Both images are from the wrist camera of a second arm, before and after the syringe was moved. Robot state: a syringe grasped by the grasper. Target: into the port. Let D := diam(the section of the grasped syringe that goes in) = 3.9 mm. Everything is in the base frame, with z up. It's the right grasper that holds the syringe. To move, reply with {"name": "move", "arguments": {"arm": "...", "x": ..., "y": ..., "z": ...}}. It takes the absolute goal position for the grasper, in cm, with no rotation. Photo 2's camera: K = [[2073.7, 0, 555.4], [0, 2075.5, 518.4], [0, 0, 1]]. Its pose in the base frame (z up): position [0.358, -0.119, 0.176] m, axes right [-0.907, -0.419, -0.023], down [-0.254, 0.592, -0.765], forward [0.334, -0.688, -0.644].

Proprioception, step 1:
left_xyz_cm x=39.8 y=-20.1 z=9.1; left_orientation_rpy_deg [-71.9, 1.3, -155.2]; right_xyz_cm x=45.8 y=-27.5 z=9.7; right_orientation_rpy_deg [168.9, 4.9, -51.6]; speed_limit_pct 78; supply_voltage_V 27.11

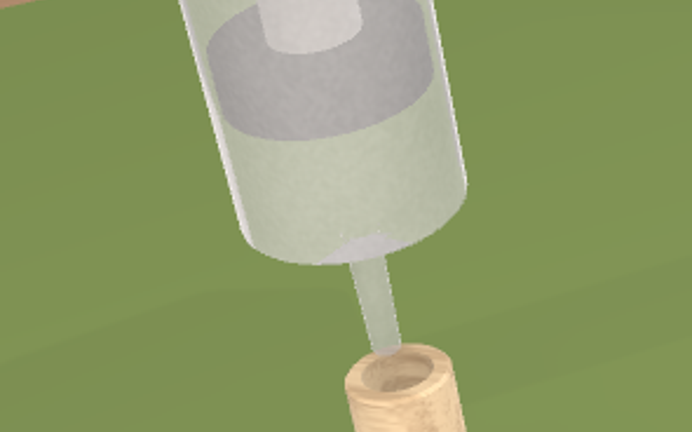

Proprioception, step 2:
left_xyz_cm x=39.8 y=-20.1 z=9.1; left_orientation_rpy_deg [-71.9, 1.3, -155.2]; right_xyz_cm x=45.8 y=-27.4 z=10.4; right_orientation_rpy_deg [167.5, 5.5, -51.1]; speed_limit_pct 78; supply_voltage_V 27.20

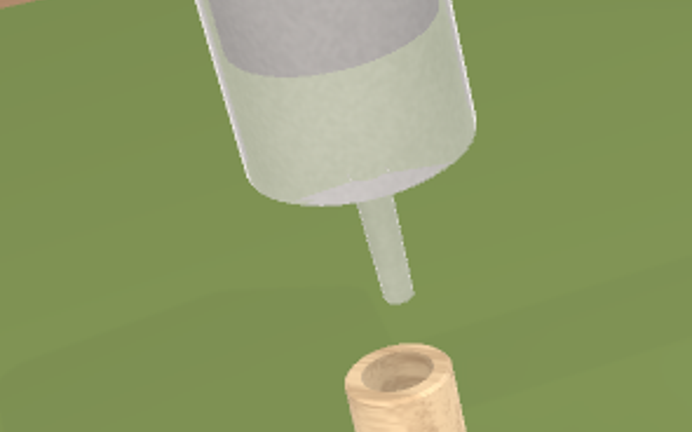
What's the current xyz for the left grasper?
x=39.8 y=-20.1 z=9.1
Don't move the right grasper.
{"name": "move", "arguments": {"arm": "right", "x": 45.8, "y": -27.4, "z": 10.4}}
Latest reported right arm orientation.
[167.5, 5.5, -51.1]
